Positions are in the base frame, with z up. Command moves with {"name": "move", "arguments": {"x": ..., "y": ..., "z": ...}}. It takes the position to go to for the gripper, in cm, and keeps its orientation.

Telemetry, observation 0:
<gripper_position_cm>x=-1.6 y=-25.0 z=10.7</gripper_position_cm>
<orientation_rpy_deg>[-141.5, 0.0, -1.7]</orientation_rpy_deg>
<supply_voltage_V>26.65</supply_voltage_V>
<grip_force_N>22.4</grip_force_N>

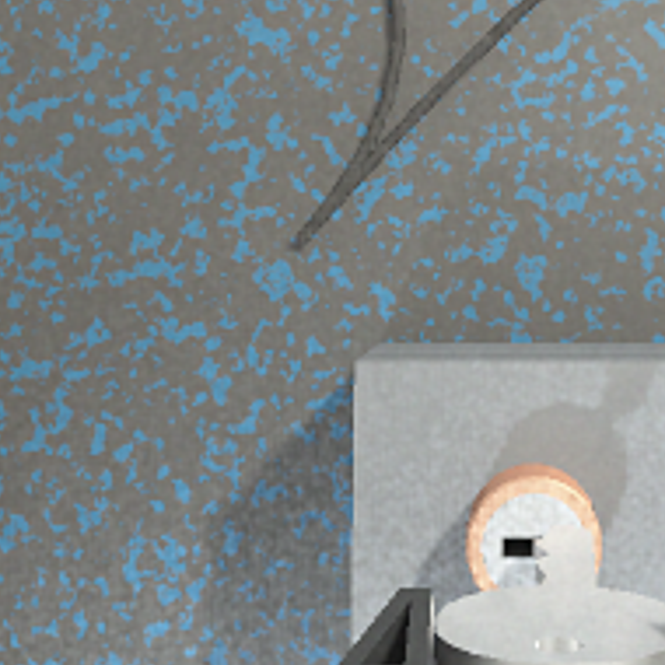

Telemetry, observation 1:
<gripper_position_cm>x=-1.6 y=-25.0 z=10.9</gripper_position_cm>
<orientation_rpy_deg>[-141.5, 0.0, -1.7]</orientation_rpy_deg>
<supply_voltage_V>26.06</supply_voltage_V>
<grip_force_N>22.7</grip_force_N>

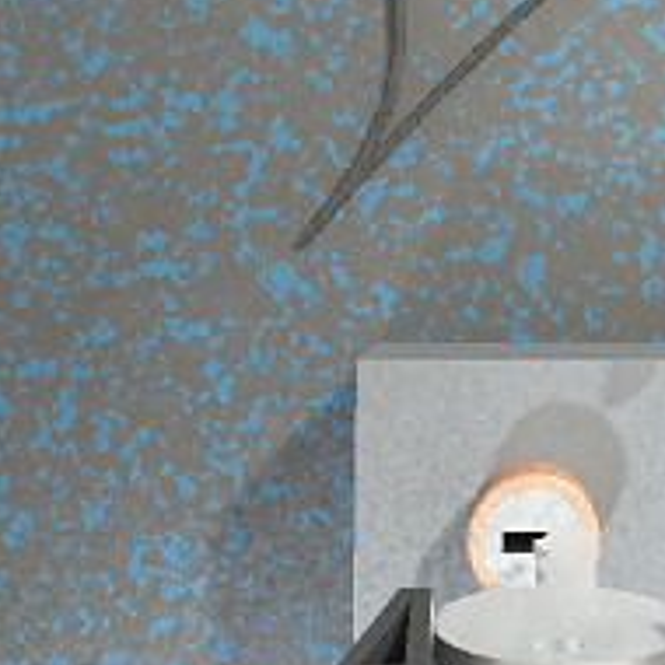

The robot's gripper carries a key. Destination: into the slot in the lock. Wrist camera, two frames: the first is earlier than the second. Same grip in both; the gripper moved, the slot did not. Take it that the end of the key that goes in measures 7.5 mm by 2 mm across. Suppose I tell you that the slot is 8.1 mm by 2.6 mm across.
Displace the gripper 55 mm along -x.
{"name": "move", "arguments": {"x": -7.1, "y": -25.0, "z": 10.9}}
